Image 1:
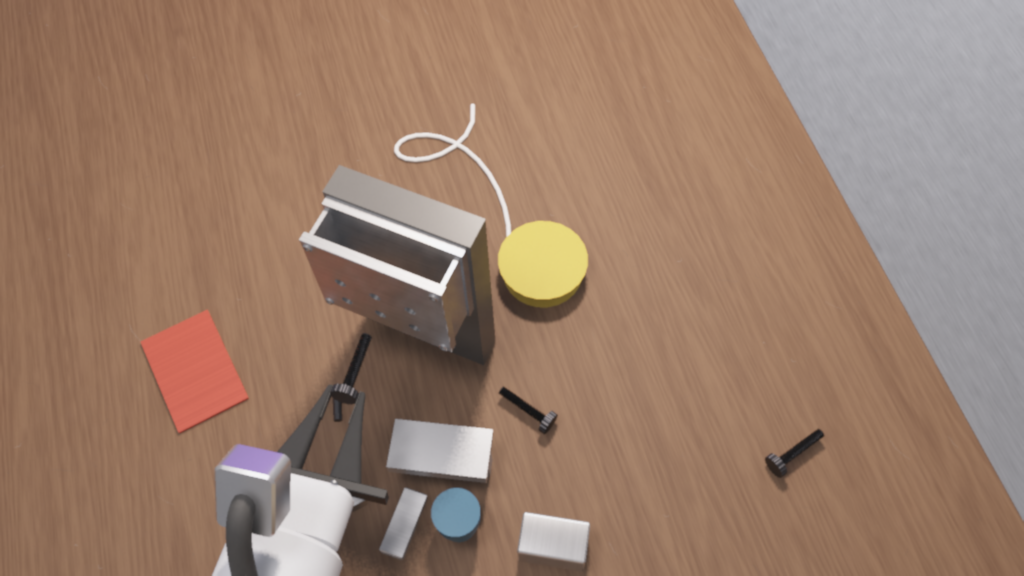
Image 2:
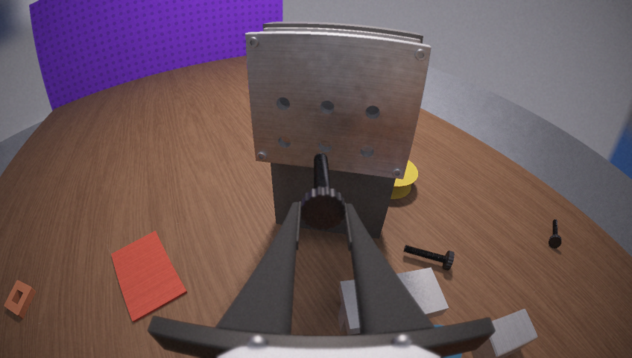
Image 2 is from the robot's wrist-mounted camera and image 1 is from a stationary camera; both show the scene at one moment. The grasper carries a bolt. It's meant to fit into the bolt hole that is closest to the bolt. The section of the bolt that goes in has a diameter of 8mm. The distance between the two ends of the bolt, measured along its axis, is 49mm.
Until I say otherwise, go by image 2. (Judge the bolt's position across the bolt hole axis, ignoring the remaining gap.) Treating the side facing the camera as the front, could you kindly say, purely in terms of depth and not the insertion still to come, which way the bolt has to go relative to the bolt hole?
Toward the back
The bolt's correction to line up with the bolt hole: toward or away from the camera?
Away
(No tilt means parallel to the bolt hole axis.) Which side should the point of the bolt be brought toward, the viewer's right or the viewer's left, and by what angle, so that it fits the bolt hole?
The viewer's right, 9°
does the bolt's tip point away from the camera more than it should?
yes
